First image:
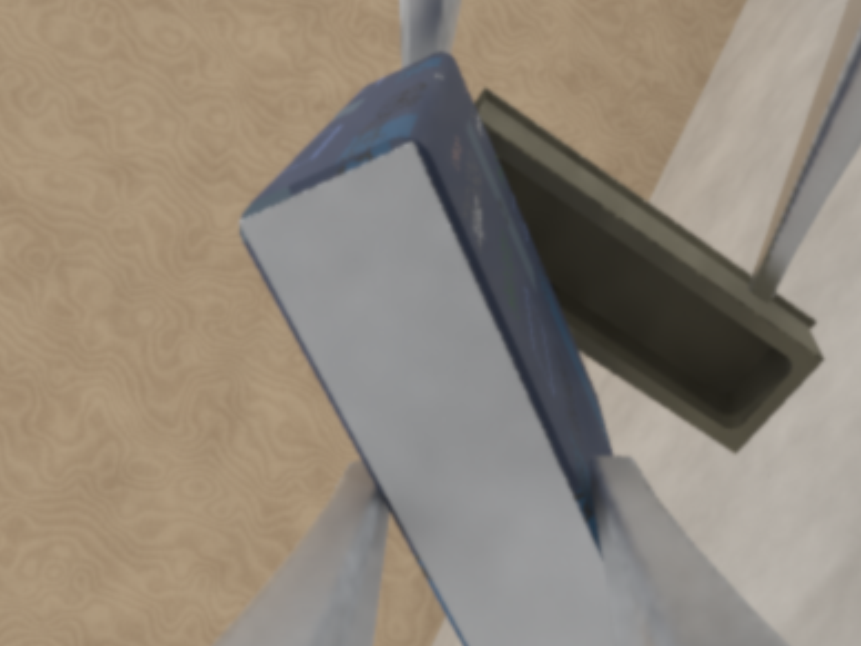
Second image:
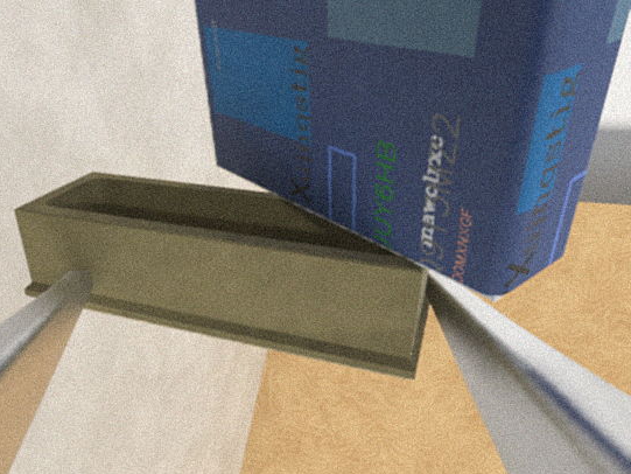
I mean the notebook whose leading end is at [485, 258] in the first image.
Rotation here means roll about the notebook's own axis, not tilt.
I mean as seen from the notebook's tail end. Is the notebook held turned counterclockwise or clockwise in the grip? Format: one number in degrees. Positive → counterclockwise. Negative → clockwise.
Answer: 22.5
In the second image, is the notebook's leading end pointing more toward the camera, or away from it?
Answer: away
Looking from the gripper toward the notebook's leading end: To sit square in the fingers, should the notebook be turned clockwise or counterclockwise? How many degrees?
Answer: clockwise, 22.5°
